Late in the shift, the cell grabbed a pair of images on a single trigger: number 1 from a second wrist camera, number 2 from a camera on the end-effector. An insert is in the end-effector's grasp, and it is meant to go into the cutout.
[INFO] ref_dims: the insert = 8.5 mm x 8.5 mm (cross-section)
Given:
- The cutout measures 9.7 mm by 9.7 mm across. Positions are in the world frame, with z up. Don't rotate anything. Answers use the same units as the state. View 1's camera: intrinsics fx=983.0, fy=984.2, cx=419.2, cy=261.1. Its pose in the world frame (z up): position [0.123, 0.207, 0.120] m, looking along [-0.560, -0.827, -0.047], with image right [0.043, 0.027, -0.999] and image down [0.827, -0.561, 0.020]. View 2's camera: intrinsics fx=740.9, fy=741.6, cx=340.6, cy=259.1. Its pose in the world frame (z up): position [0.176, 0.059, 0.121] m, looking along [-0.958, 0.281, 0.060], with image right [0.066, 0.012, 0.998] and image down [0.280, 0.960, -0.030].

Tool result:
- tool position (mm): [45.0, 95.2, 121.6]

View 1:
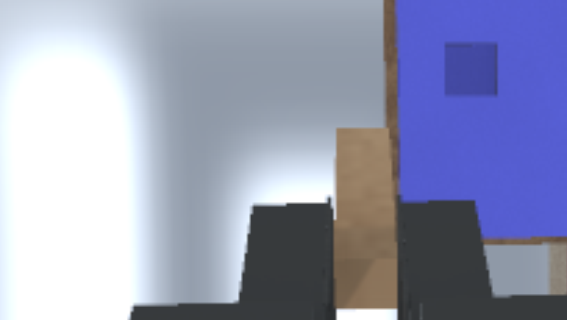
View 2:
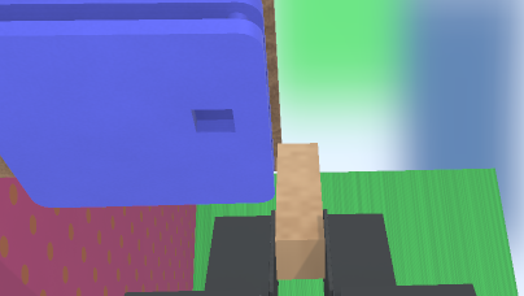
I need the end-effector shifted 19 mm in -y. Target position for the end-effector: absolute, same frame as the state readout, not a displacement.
[45.0, 76.2, 121.6]
